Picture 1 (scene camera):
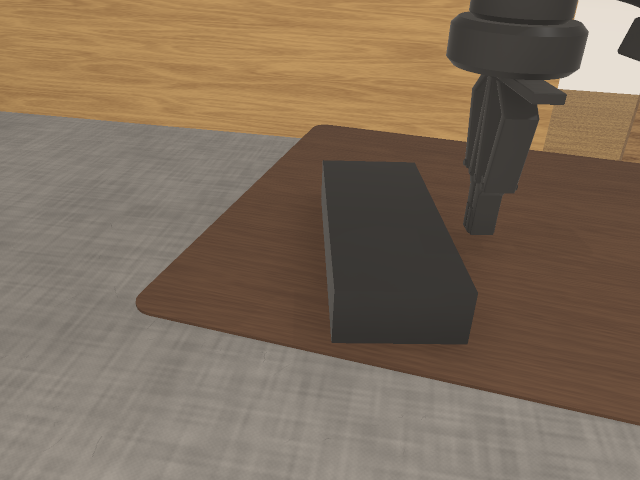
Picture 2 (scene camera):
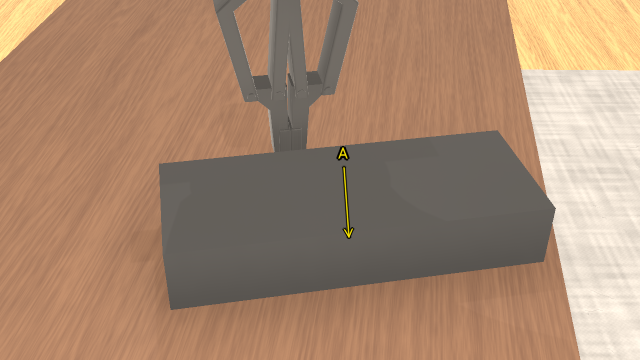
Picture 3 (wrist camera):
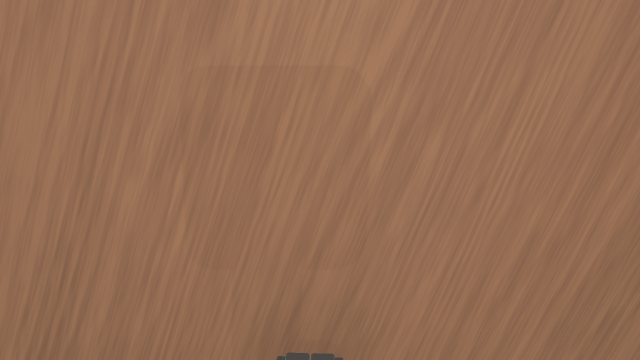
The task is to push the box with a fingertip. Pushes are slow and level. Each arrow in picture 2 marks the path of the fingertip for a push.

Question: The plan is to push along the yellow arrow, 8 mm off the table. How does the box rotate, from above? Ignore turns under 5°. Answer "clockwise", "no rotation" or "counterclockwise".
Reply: no rotation
